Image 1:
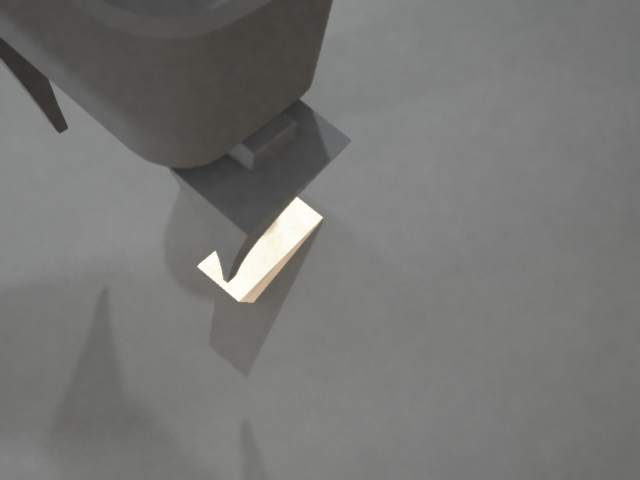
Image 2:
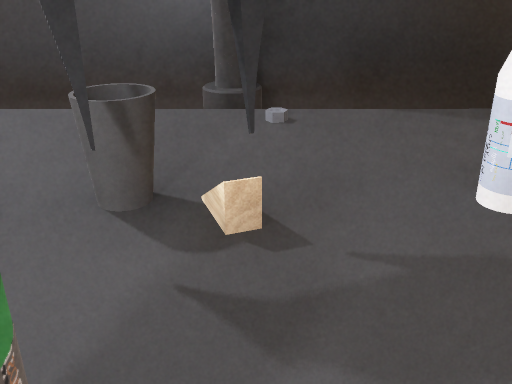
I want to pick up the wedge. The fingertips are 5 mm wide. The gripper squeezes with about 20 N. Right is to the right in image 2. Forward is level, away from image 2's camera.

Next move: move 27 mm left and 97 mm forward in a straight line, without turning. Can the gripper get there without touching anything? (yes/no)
no
